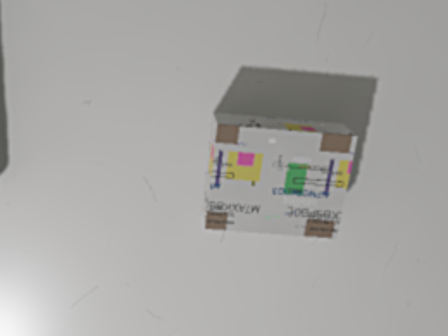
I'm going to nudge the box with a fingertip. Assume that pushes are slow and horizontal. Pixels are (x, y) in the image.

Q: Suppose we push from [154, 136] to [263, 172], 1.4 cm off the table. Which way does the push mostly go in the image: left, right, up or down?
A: right

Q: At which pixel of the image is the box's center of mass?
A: [274, 175]

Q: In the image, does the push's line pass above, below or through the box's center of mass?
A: Through it

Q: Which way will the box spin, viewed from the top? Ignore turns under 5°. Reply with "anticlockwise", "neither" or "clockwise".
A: neither
